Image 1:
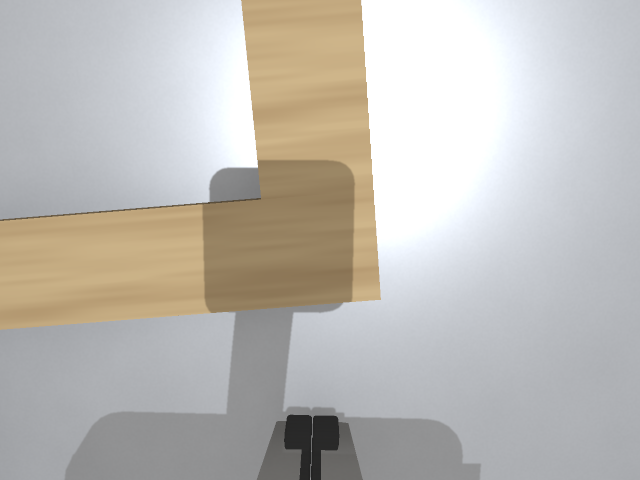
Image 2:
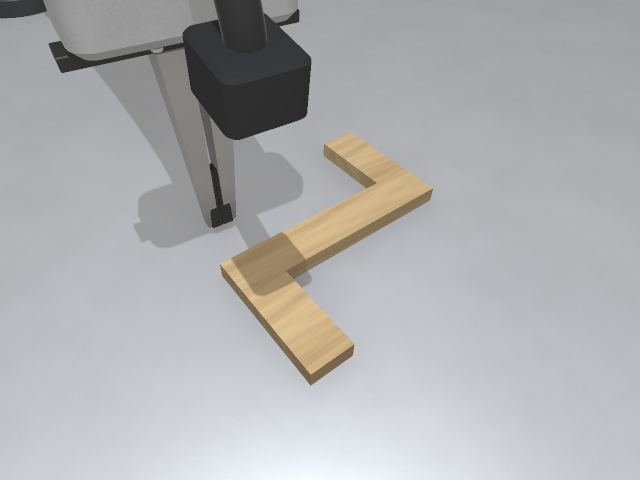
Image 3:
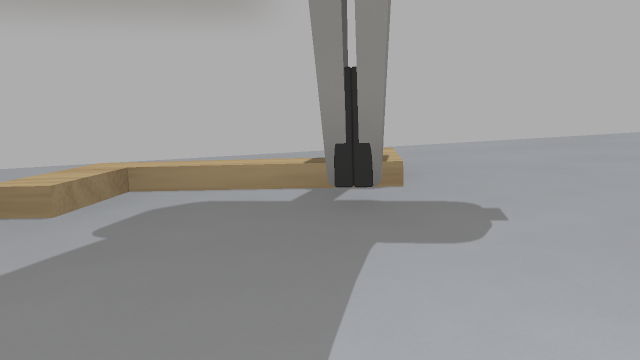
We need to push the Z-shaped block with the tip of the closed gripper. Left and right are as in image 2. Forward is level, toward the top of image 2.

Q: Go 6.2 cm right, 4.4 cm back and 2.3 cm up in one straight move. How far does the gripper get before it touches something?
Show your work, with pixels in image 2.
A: Path of the gripper's tip: [221, 221] to [323, 249]
Height above the table: 0.5 cm to 2.8 cm
Nothing is in the way.
Answer: All the way
